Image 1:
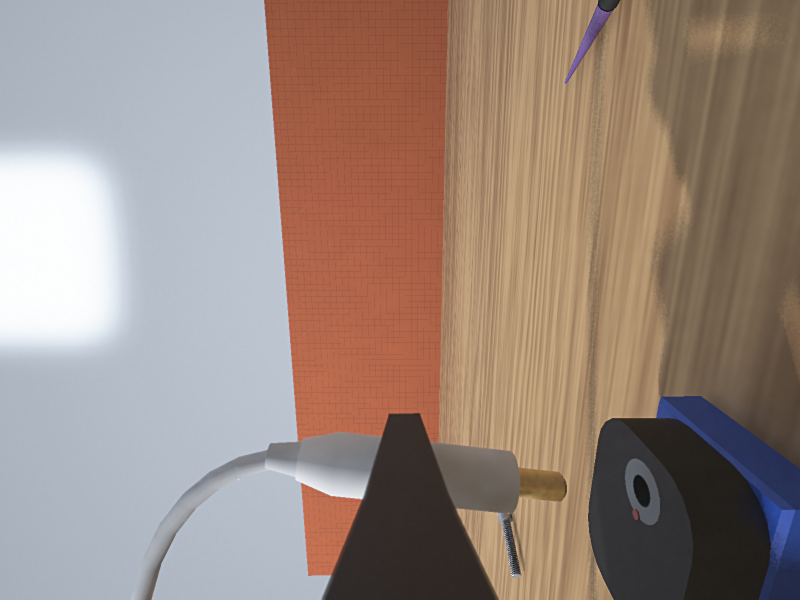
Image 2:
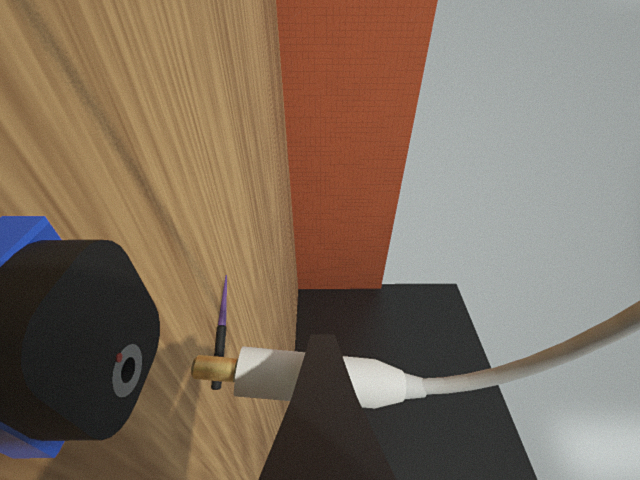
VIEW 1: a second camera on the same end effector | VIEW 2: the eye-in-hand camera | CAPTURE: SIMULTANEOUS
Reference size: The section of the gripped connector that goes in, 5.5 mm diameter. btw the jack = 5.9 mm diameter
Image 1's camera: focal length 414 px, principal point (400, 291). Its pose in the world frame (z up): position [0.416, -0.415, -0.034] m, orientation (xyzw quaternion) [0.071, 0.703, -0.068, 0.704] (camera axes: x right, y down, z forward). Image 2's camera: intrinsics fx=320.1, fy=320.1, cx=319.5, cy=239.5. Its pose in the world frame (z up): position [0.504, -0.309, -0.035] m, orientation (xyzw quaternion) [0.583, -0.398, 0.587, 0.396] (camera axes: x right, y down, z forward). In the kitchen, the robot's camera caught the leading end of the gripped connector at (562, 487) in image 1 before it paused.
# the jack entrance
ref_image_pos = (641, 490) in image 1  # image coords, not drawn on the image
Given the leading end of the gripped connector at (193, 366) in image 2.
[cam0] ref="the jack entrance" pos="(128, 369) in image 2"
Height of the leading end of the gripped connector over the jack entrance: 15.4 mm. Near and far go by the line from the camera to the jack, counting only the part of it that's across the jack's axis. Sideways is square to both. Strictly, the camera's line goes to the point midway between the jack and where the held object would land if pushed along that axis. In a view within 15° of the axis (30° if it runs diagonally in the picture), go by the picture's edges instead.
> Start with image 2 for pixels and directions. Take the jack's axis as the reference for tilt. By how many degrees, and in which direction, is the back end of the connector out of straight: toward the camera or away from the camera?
7.1°, away from the camera
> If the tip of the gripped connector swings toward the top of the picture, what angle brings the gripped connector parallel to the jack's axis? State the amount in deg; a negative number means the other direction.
-5.4
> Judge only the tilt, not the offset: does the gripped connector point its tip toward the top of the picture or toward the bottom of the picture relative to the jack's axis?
up
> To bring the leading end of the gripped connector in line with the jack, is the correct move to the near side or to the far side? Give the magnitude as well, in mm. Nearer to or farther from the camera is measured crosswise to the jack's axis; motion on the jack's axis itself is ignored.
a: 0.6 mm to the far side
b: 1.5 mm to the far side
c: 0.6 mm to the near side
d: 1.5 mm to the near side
c
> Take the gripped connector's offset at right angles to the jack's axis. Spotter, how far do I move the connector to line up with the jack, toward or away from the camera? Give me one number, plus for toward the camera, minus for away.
+0.6 mm
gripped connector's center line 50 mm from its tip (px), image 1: (312, 460)
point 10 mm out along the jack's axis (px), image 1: (591, 491)
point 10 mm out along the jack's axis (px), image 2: (169, 369)
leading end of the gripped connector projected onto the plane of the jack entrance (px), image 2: (130, 366)
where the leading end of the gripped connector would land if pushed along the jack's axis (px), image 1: (639, 486)
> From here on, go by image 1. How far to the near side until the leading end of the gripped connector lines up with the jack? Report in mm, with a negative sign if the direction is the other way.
0.5
